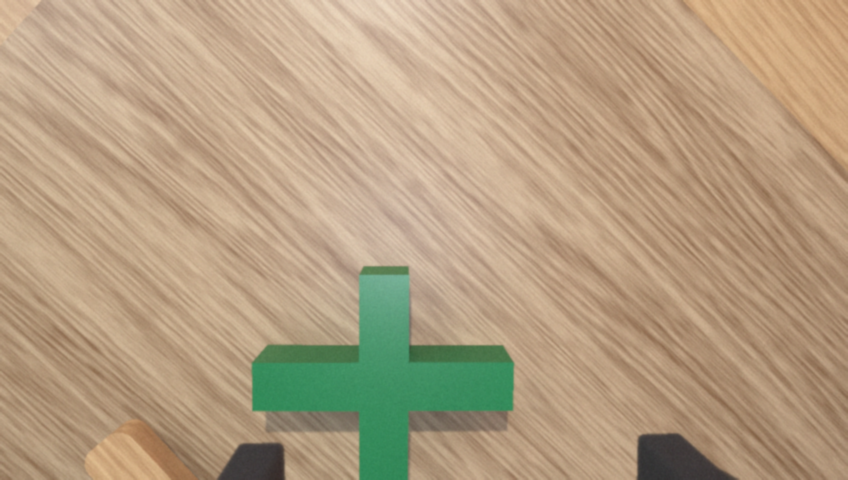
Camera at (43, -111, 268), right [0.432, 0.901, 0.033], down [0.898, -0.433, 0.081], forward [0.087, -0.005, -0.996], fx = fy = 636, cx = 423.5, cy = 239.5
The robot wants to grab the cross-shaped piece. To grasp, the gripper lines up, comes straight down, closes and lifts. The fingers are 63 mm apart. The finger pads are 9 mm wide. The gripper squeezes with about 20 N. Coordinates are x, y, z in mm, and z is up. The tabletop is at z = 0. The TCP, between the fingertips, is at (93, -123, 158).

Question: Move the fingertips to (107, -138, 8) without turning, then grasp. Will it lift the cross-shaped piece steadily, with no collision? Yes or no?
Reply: No
